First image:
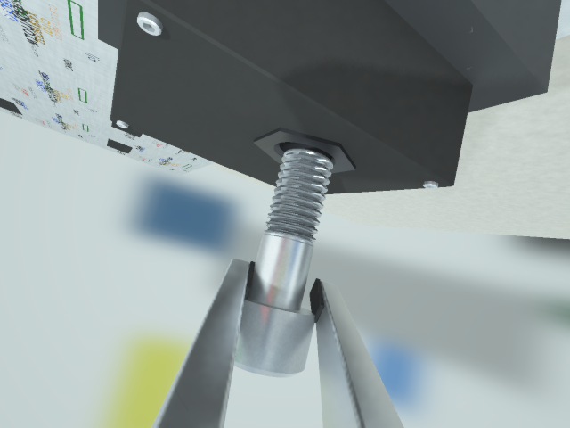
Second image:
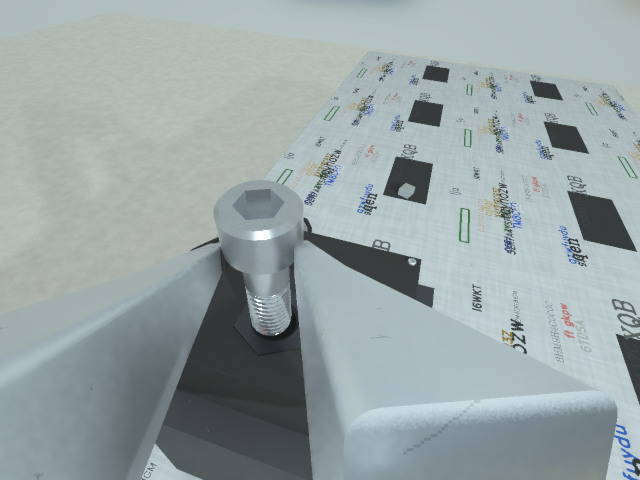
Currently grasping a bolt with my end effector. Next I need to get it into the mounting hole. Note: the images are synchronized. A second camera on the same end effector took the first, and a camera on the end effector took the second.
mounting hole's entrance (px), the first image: (304, 156)
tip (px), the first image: (308, 158)
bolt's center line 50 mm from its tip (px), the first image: (276, 289)
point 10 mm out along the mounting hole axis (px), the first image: (297, 180)
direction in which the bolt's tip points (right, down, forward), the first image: [0.24, -0.95, 0.18]
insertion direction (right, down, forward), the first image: [0.26, -0.96, 0.14]
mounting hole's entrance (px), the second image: (275, 319)
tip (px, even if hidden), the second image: (271, 318)
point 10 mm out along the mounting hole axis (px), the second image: (274, 307)
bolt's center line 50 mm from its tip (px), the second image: (264, 251)
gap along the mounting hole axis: 0.06 cm
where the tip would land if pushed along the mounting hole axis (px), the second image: (271, 319)
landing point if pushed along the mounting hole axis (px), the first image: (308, 157)
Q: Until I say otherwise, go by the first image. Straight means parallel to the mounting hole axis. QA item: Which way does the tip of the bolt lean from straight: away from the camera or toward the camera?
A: The tip leans 3° away from the camera.
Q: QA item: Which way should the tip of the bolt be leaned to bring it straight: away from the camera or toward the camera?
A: The tip should be leaned 3° toward the camera.
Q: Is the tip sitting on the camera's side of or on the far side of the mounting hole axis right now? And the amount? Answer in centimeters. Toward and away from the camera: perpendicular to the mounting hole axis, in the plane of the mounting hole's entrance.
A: far side, 0.03 cm
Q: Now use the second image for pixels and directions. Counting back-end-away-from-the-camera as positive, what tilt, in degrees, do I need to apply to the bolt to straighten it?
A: 3 degrees
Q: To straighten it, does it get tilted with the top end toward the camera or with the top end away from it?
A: Top away
